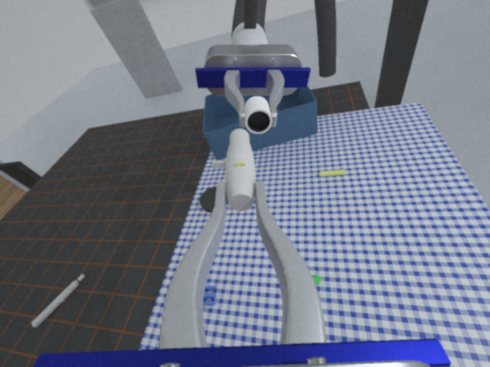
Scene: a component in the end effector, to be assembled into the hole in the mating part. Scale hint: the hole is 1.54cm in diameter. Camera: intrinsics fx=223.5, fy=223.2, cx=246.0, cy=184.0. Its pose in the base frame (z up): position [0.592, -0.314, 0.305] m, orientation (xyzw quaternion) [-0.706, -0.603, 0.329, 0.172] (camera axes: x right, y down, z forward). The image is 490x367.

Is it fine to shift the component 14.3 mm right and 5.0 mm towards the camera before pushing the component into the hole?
Yes. It's already straight, so go ahead.

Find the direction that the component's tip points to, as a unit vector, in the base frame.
[-1.00, 0.00, -0.09]

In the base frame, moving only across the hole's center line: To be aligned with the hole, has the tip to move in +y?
Yes

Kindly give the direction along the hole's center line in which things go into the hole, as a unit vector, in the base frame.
[-1.00, 0.00, -0.09]

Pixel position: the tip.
(239, 136)

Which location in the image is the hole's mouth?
(258, 122)

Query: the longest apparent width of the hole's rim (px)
22 px

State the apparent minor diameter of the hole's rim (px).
20 px

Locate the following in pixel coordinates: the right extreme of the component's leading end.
(248, 136)

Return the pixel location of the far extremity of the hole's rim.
(259, 131)

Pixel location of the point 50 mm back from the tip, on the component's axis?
(240, 185)

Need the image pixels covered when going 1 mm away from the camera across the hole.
1.3

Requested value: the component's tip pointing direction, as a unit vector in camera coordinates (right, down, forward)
[-0.03, -0.68, 0.74]

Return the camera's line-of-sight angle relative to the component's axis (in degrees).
31°

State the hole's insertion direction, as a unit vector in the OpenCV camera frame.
[-0.03, -0.68, 0.74]

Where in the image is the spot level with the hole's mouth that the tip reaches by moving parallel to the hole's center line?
(239, 130)
